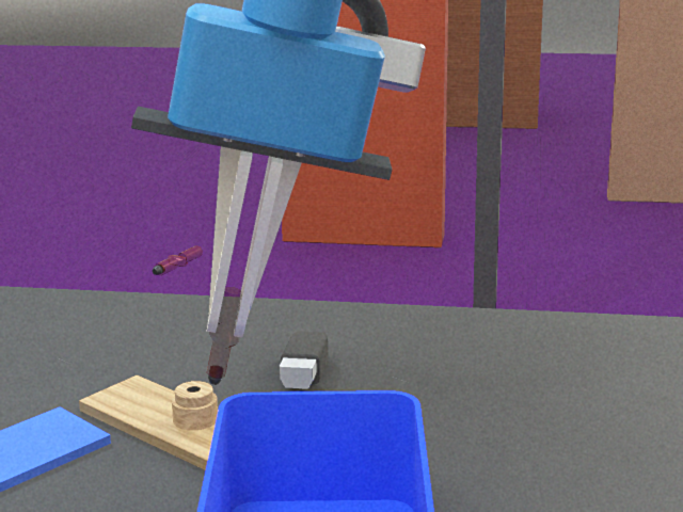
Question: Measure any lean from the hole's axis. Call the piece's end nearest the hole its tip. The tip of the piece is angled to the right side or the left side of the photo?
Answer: It is angled to the left side.
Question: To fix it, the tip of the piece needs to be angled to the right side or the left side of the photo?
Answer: It needs to be angled to the right side.
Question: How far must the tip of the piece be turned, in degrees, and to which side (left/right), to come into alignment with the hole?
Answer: 13 degrees, right
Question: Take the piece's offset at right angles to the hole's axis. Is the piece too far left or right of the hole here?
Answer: right
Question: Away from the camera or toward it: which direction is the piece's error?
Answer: Toward the camera.
